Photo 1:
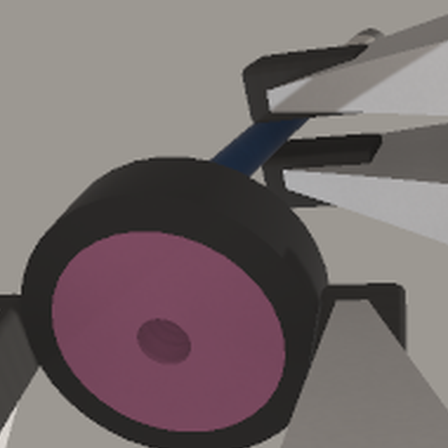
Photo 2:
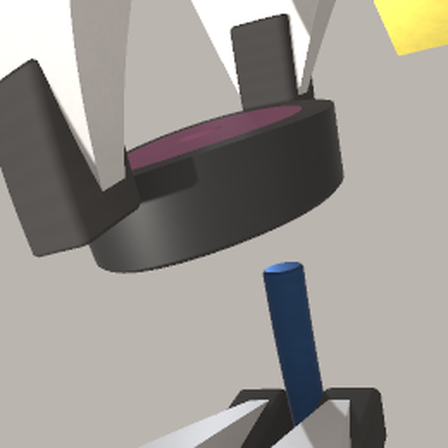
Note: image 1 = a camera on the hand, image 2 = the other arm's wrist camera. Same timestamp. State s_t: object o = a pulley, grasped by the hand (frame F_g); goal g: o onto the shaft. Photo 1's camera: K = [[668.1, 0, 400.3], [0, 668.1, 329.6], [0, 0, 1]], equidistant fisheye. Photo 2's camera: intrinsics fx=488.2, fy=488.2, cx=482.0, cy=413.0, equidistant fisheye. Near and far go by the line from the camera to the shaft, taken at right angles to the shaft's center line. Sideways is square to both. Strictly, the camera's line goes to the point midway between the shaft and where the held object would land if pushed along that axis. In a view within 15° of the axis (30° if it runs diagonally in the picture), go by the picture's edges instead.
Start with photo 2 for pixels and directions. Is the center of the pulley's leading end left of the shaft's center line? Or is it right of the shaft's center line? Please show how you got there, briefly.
Leading end at (217, 208), shaft at (282, 266)
Gap along the axis ≈ 10.7 mm
Pushed straight on, it lands at (227, 271)
Its miss has a component of 55.4 px left
Scale that way ≈ 6.07 px/mm
Offset = 55.4 / 6.07 = 9.1 mm
Answer: Left
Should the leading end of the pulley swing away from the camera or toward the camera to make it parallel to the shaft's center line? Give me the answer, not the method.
Toward
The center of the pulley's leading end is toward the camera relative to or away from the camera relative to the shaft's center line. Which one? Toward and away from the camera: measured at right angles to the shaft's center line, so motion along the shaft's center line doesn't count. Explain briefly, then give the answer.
Photo 2: leading end at (217, 208), shaft at (282, 266)
Photo 1: leading end at (188, 290), shaft at (204, 193)
Let g be the gap along the axis, d the offset away from photo 2's camera, and s the offset to the right in photo 2
s ≈ -9.1 mm
In photo 2 it looks 11.5 mm out along the axis: 0.97 g + 0.24 d + 0.01 s = 11.5
In photo 1 it looks 11.4 mm out along the axis: 0.59 g + 0.8 d - 0.09 s = 11.4
Solving: g = 10.6 mm, d = 5.4 mm
Answer: Away
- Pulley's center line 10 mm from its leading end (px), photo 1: (169, 330)
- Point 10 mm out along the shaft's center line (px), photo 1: (173, 223)
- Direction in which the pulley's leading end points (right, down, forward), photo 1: [0.00, -0.58, 0.81]
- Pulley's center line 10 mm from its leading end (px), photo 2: (202, 151)
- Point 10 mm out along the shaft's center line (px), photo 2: (274, 205)
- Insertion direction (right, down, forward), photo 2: [0.00, 0.84, 0.55]
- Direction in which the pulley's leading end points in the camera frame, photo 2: [0.02, 0.71, 0.70]
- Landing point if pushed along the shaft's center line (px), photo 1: (217, 254)
